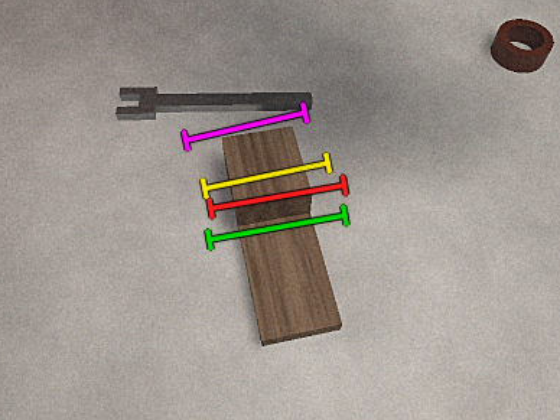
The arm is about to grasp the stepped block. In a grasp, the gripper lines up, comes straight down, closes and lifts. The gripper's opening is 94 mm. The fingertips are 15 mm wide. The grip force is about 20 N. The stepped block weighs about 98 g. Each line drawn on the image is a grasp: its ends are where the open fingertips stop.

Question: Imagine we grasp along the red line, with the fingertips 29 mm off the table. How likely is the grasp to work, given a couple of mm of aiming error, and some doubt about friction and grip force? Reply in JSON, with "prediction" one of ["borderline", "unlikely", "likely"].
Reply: {"prediction": "likely"}
